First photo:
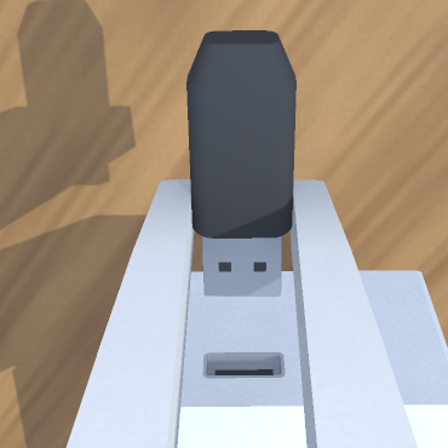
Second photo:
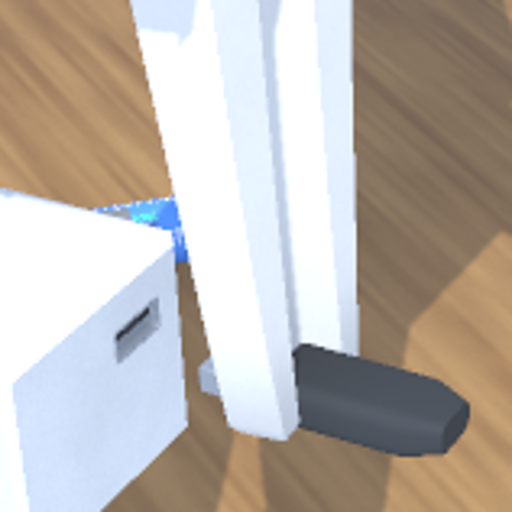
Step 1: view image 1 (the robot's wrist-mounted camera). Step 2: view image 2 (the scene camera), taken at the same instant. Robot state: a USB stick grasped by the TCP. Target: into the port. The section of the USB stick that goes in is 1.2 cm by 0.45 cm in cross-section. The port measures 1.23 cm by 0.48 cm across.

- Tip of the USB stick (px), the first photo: [242, 287]
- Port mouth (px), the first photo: [243, 365]
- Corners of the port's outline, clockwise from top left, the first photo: [207, 355], [280, 354], [281, 375], [206, 375]
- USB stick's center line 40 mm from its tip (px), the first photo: [241, 49]
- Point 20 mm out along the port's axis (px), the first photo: [244, 266]
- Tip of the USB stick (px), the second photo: [218, 361]
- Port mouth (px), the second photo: [137, 330]
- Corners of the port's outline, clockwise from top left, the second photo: [115, 335], [156, 299], [158, 325], [118, 361]
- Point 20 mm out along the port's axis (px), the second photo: [246, 360]
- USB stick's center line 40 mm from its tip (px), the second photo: [445, 425]
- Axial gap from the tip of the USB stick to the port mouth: 14.6 mm
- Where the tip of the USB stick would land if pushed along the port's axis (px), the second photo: [138, 338]
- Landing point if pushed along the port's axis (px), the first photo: [242, 358]

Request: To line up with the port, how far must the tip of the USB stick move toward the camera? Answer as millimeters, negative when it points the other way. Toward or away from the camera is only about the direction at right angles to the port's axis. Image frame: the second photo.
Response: 1.1

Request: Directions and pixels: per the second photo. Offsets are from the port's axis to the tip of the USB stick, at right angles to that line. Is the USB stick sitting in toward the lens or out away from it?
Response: out

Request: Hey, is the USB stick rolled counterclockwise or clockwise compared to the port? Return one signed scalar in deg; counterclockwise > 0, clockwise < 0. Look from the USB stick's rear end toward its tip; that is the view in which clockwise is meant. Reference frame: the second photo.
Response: -0.6

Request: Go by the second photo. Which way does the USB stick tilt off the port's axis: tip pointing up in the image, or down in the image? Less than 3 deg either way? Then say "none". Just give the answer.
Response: none

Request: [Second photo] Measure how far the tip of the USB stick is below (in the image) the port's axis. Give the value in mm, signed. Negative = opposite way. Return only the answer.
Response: 1.2

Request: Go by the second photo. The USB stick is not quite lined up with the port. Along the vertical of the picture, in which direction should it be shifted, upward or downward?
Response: Upward
